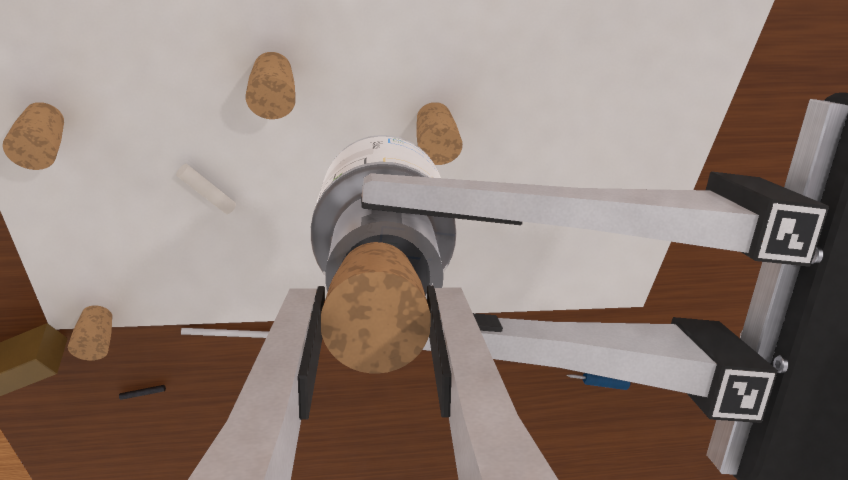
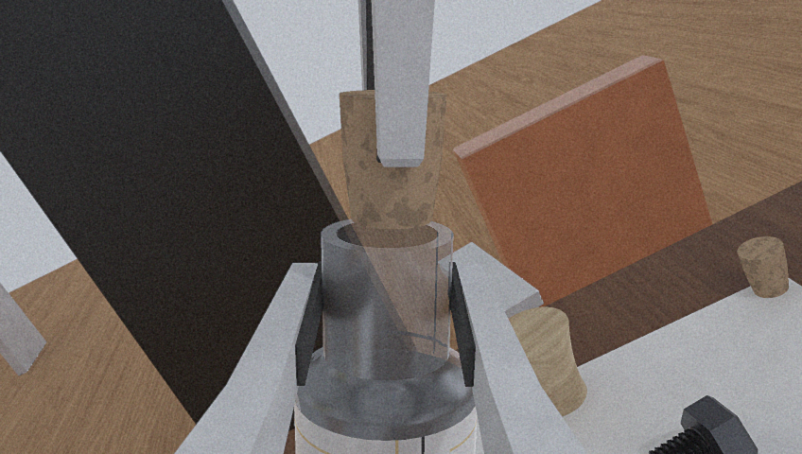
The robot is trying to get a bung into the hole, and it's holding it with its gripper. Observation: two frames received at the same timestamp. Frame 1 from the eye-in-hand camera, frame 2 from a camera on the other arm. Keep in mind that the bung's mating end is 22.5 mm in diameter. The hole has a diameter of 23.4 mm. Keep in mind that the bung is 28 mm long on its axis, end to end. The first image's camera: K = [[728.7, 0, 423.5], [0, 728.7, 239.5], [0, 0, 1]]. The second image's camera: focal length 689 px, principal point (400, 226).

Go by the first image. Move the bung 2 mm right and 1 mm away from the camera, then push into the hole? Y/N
Yes. It's already straight, so go ahead.
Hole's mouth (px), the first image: (384, 278)
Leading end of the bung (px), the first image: (376, 277)
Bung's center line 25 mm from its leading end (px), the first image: (375, 317)
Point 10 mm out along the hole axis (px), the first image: (384, 292)
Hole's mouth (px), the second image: (387, 232)
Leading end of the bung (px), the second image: (391, 218)
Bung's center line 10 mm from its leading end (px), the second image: (392, 175)
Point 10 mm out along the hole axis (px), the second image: (387, 190)
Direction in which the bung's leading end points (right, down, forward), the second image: [-0.01, 0.96, 0.27]
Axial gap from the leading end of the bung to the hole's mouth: 3 mm
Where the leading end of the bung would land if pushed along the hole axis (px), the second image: (391, 230)
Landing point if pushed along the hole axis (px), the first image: (376, 273)
